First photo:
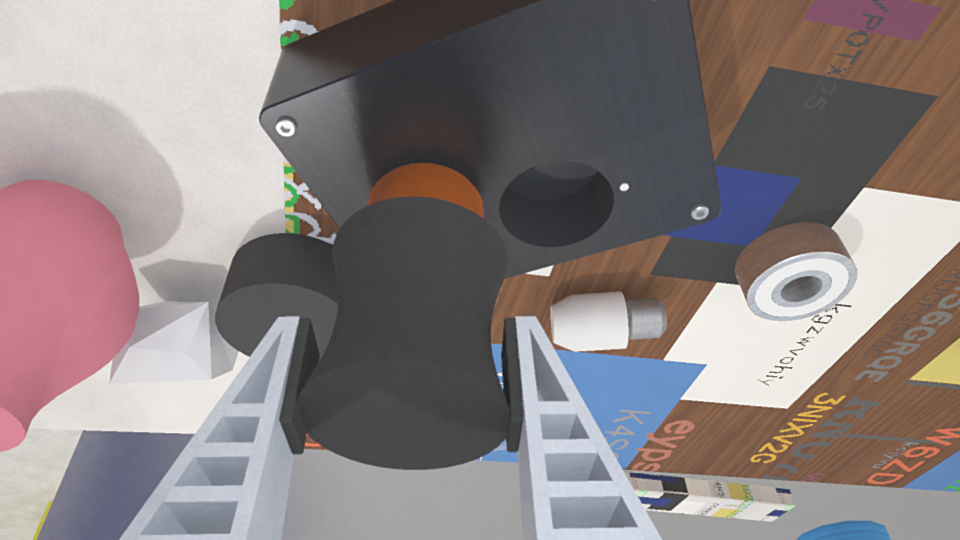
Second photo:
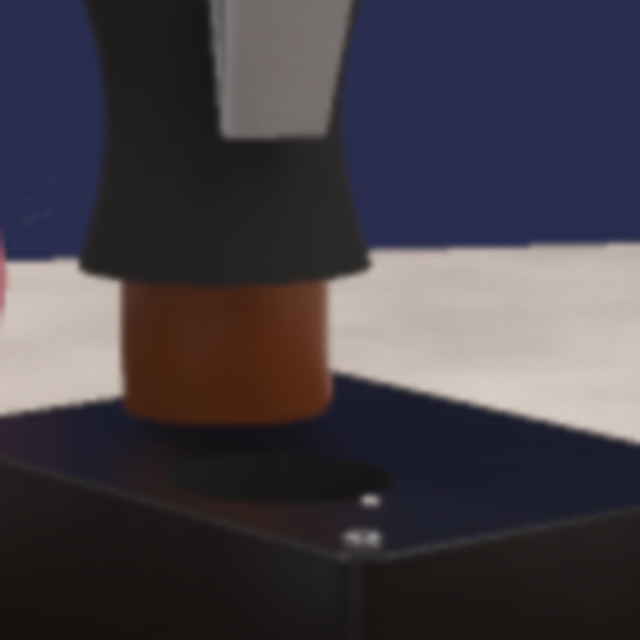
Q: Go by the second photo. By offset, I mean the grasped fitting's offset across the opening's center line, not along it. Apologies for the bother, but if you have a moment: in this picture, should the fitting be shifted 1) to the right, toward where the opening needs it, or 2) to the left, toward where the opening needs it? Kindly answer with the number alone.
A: 1
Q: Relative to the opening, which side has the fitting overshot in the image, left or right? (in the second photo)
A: Left
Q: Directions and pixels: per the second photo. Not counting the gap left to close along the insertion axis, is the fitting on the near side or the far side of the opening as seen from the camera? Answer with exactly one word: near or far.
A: far
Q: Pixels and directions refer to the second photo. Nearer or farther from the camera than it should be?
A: farther
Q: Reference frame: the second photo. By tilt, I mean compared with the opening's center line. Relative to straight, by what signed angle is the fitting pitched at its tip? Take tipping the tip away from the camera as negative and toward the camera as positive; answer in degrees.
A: +2°
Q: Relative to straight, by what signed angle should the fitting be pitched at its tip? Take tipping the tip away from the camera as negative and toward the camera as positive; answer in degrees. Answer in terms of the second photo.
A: -2°
